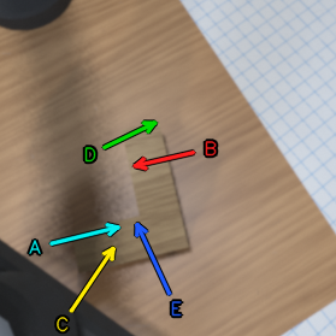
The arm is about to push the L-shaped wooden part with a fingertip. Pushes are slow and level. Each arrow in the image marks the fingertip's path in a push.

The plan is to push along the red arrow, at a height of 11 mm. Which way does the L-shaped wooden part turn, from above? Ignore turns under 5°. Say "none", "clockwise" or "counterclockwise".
counterclockwise

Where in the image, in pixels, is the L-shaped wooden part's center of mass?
(141, 207)

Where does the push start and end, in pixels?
From (193, 152) to (135, 165)
